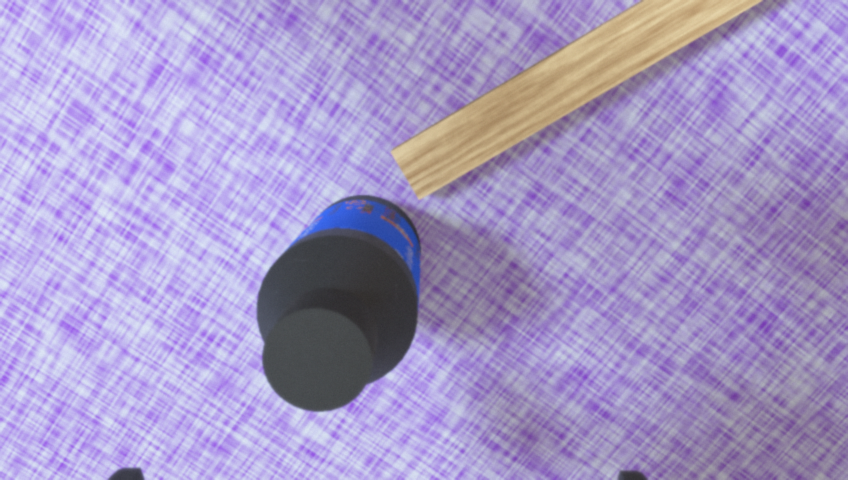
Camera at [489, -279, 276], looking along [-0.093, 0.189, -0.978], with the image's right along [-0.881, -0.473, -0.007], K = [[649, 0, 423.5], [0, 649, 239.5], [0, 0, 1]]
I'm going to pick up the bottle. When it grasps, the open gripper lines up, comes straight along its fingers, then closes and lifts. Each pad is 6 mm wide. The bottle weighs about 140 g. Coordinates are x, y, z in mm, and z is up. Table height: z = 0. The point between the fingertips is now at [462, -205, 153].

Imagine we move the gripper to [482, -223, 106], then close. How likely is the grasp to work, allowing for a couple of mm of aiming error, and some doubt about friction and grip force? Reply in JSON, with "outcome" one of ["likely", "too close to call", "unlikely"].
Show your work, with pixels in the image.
Open fingertips: [176, 295] and [540, 296]
Their height above the table: 106 mm
Way in: clear.
The fingers overlap it by 19 mm from their tips.
Width at the pads: 27 mm
Once gripped, the pads press on it head-on.
Weight: about 140 g
Center of mass: [349, 284]
The pads can hold that.
Answer: {"outcome": "likely"}
